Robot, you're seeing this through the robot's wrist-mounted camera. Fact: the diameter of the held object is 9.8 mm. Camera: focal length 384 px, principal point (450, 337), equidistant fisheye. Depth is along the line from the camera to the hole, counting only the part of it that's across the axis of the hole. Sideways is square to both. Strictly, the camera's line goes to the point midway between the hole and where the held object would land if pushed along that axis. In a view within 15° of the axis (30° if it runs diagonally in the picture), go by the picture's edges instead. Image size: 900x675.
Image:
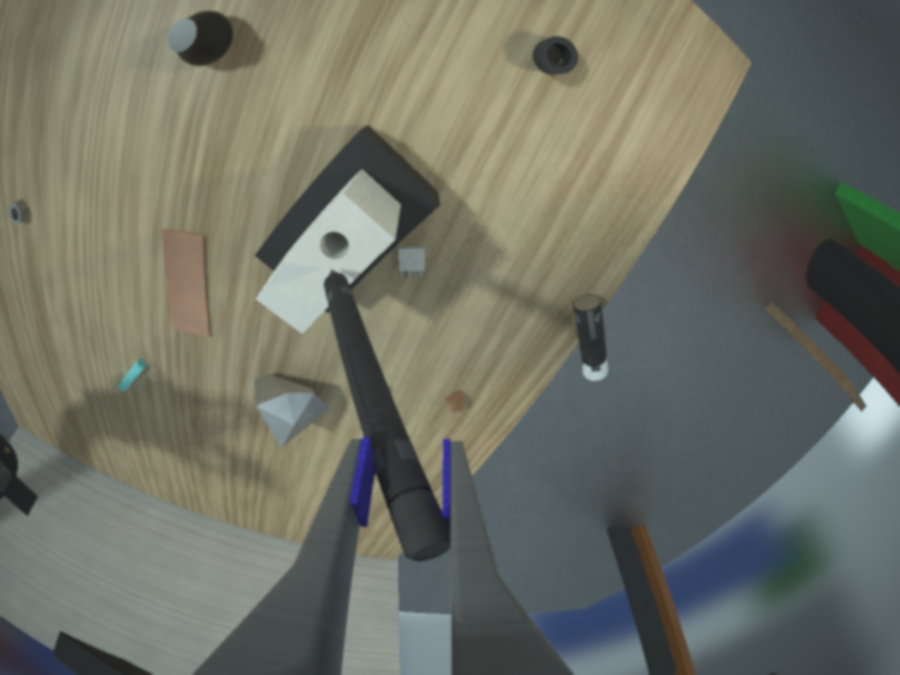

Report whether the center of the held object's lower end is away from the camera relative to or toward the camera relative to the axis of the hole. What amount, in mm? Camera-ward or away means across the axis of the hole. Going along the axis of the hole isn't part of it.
Away, 8.9 mm
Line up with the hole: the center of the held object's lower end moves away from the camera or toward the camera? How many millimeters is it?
Toward, 8.9 mm
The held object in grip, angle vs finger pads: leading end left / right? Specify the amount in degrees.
Left, 22 deg
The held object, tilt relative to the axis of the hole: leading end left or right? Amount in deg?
Left, 16 deg
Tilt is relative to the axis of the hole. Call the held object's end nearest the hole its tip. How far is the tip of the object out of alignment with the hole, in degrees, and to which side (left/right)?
16 degrees, left
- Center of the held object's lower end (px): (331, 270)
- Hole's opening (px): (334, 245)
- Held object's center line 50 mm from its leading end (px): (352, 337)
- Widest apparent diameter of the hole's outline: 30 px
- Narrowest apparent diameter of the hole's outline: 27 px
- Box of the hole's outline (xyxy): [319, 231, 349, 259]
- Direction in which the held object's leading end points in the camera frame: [-0.38, -0.55, 0.74]
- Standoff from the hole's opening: 3.6 mm
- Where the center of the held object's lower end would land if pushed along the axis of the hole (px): (333, 266)
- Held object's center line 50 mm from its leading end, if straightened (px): (302, 342)
